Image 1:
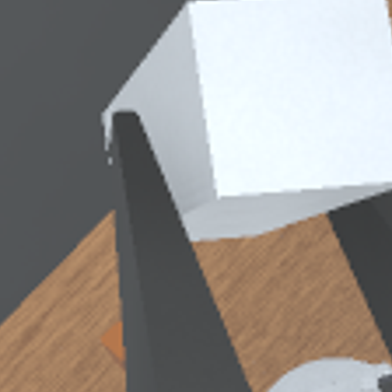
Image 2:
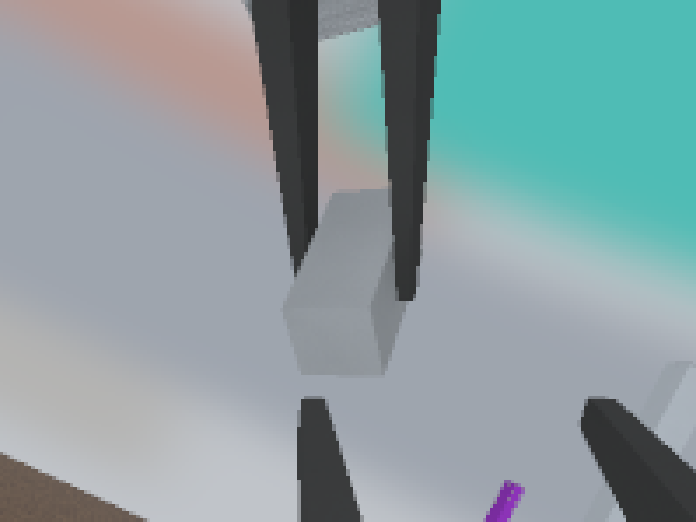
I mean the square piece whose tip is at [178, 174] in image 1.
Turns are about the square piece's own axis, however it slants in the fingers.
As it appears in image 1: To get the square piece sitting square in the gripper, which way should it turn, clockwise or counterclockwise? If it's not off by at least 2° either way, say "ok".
clockwise
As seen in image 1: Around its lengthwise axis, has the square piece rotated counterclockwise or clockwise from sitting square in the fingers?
counterclockwise
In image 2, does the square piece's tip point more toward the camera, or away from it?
toward
